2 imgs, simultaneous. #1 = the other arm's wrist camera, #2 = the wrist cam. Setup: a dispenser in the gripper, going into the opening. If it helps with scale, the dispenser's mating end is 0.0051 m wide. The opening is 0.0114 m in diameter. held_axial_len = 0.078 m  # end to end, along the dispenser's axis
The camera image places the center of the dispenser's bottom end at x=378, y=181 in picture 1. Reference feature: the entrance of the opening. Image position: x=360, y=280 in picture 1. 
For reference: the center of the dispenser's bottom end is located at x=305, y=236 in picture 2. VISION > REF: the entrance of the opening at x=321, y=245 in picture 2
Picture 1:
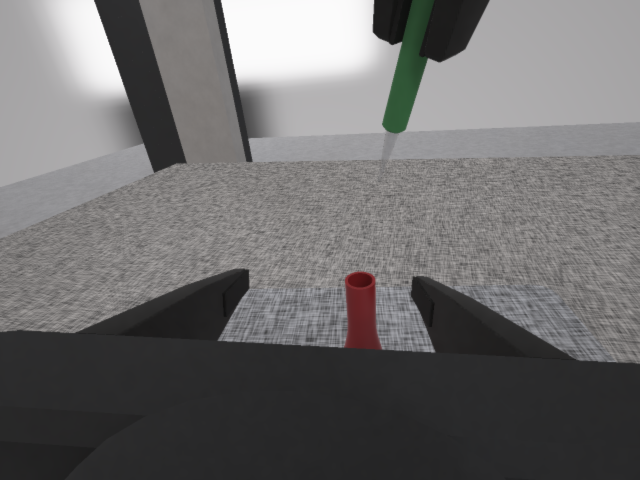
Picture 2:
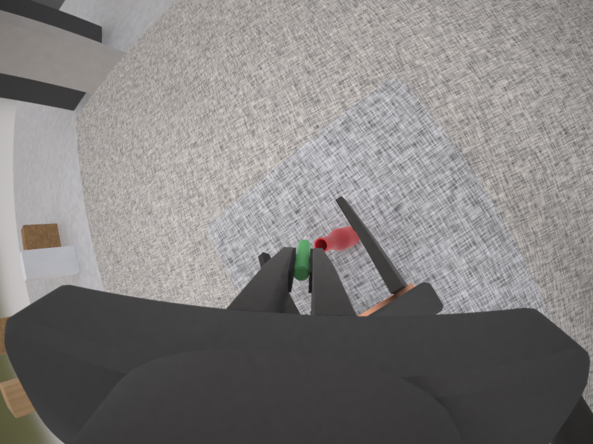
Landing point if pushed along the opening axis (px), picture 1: x=379, y=269
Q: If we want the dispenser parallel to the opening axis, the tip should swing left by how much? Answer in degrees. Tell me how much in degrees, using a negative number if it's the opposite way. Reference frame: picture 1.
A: -12.0
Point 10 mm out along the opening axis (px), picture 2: x=317, y=246
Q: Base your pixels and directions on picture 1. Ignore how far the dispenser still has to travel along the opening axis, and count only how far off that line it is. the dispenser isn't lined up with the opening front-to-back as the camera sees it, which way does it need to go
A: forward, toward the camera
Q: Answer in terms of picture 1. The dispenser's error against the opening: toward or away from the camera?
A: Away
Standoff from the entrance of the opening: 43.9 mm
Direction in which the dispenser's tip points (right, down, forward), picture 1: [-0.08, 0.63, 0.77]
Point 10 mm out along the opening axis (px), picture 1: x=359, y=261
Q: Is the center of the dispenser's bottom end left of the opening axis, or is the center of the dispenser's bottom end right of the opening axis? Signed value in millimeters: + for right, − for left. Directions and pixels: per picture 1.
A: 9.0
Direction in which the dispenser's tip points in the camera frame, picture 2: [0.06, -0.22, 0.97]
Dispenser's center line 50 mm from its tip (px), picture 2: x=303, y=257
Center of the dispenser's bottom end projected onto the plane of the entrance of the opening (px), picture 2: x=324, y=232
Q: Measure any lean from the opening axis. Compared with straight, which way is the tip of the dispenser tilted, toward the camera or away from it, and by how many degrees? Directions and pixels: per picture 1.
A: Away from the camera, 20.7°
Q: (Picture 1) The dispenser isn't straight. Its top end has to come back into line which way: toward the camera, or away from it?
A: away
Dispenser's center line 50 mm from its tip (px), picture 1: x=415, y=47
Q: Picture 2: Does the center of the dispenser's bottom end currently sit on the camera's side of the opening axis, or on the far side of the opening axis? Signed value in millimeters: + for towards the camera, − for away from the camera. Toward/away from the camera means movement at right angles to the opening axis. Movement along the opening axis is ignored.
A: 6.0
